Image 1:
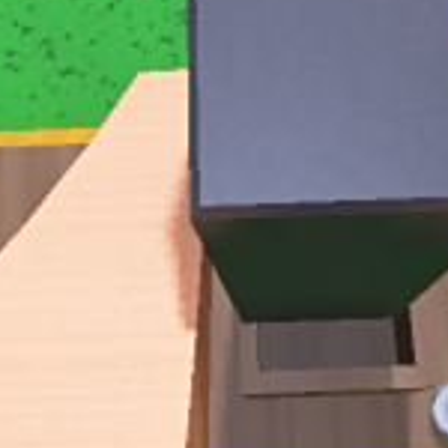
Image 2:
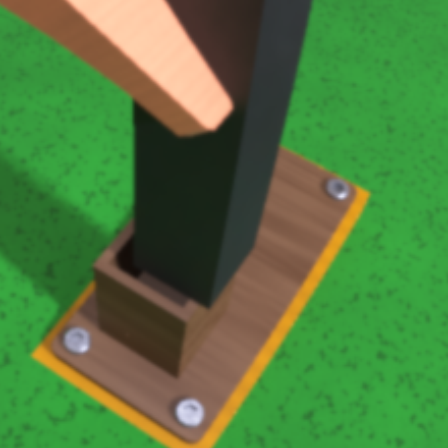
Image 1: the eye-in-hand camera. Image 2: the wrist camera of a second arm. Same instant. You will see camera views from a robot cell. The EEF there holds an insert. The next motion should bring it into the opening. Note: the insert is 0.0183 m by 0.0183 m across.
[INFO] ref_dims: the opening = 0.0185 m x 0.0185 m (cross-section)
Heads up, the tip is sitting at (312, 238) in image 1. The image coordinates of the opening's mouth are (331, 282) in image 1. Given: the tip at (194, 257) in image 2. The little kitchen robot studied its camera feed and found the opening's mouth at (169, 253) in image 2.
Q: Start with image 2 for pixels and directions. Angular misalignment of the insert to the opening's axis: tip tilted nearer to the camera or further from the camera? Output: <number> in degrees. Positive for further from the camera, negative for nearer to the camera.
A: -1

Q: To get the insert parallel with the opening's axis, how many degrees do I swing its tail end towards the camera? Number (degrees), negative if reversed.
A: 1

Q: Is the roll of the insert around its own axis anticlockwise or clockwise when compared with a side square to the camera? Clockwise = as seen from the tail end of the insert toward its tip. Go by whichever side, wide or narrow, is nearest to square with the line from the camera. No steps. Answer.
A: Clockwise

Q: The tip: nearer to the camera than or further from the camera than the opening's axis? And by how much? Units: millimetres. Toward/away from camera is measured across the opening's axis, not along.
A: Nearer, 0.5 mm
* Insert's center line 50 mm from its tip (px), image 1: (324, 161)
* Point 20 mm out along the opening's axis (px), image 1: (339, 261)
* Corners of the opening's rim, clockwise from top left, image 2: (157, 203), (230, 244), (183, 308), (107, 263)
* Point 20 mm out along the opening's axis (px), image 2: (174, 195)
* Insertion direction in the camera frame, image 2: [0.04, 0.48, 0.87]
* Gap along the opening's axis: 0.3 mm
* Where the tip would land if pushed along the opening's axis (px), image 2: (194, 258)
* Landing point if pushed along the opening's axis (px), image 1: (312, 239)

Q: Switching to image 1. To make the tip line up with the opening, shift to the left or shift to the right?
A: Right
